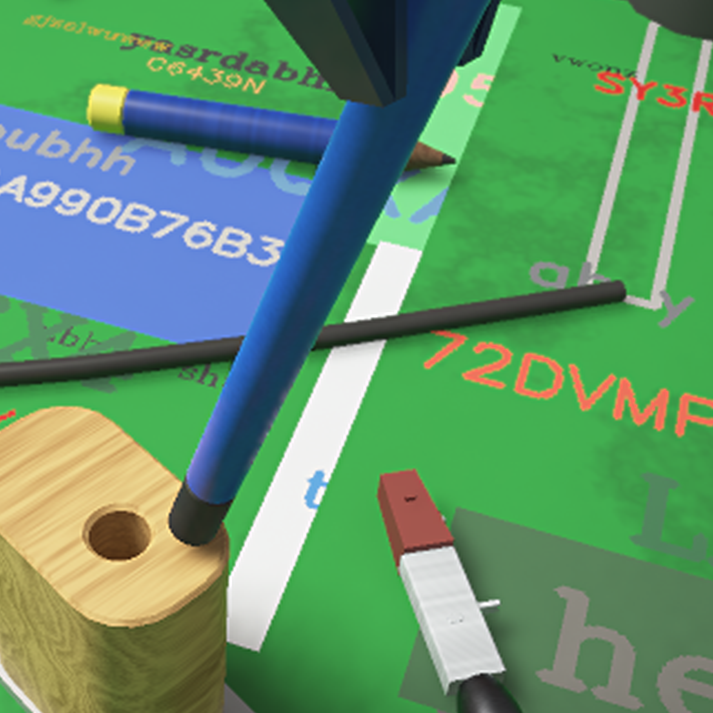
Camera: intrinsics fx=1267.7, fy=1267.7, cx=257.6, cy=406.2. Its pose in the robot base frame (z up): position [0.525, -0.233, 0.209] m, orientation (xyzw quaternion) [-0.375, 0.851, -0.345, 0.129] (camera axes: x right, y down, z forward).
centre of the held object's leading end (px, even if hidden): [192, 525]
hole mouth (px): [119, 532]
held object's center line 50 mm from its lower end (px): [279, 339]
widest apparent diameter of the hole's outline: 63 px
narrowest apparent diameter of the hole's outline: 50 px
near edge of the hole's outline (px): [120, 557]
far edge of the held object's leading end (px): [191, 508]
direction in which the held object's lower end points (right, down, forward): [-0.25, 0.52, 0.81]
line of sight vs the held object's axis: 29°
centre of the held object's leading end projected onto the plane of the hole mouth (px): [191, 535]

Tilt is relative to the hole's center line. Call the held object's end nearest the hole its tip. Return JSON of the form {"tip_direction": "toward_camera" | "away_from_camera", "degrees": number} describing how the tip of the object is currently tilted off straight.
{"tip_direction": "away_from_camera", "degrees": 11}

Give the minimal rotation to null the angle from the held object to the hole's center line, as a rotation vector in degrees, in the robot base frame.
[-2, 16, 0]

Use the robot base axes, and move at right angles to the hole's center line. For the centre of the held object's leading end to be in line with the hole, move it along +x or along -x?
+x

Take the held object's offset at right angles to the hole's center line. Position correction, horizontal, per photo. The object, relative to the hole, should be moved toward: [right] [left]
Left

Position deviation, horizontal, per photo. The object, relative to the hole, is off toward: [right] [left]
Right

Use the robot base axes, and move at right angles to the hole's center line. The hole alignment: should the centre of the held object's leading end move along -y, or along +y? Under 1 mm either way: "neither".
+y

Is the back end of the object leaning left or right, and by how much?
Right, 12°

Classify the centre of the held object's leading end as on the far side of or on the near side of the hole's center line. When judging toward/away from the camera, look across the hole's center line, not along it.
near side

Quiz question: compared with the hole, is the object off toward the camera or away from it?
Toward it

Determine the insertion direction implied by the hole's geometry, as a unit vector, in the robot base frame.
[0.00, 0.00, -1.00]
